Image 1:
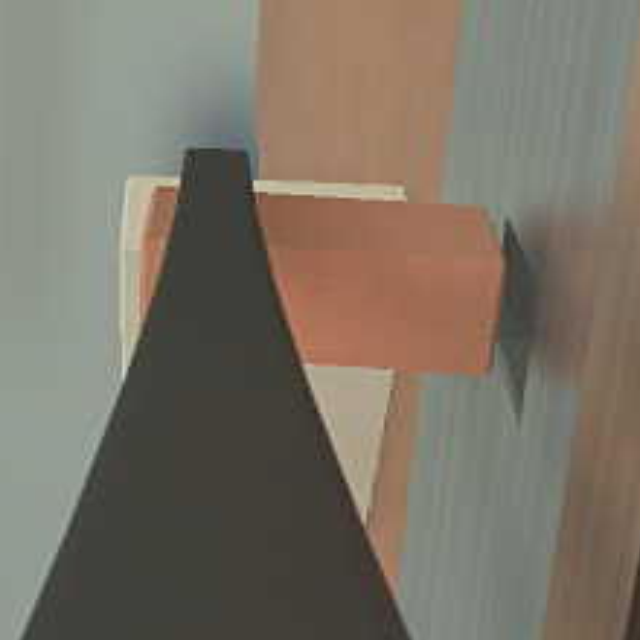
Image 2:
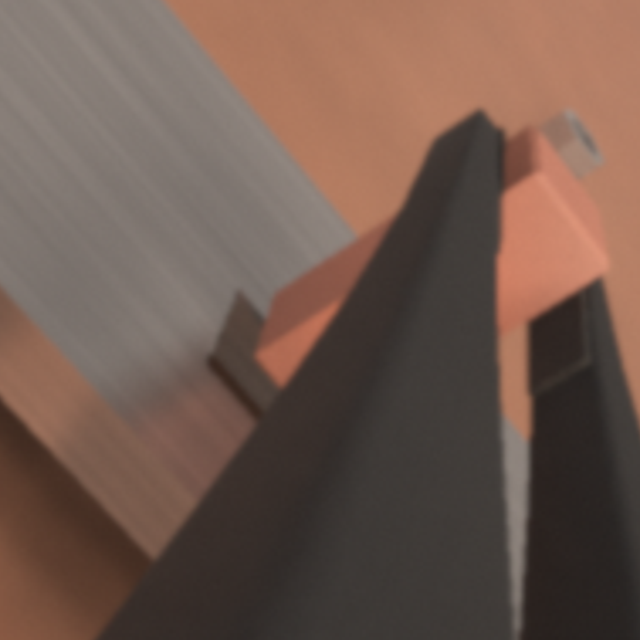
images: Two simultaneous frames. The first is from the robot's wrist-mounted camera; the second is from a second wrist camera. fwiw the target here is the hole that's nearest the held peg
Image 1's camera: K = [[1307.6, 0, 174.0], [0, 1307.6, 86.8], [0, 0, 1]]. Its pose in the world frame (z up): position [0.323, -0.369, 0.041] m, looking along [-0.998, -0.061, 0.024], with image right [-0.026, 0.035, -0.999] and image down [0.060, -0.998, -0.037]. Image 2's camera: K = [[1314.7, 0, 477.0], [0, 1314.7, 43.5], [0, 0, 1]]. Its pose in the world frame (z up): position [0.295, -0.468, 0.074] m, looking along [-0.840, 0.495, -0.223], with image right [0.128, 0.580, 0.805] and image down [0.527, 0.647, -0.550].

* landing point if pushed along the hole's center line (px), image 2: [282, 378]
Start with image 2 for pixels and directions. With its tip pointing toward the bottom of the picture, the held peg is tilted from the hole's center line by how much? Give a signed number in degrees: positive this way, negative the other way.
0.1
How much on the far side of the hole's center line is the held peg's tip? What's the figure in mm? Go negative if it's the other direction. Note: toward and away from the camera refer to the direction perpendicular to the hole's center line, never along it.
2.2
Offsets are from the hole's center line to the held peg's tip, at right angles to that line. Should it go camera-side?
Yes.
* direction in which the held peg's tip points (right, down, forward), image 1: [1.00, 0.06, -0.05]
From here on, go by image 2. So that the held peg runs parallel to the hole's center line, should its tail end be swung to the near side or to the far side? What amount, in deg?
2.1° to the near side
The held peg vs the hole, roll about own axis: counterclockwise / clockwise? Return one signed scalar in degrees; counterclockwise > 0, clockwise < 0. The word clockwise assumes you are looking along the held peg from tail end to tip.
1.6
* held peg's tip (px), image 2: [297, 368]
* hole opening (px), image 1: [512, 315]
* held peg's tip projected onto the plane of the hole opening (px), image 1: [511, 290]
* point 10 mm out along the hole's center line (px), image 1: [404, 311]
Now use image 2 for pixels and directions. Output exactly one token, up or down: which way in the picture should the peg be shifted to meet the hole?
up
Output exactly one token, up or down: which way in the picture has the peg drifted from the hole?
down
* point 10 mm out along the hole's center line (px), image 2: [349, 323]
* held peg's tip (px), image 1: [490, 289]
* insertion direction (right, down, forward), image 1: [1.00, 0.04, -0.02]
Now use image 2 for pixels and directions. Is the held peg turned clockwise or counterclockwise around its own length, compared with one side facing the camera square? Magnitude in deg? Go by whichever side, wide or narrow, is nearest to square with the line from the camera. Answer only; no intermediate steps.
22.4° counterclockwise
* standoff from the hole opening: 1.9 mm
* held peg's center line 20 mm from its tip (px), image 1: [275, 275]
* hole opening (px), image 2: [268, 375]
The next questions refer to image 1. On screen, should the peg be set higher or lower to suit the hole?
lower
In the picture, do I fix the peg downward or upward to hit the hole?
Fix it downward in the picture.
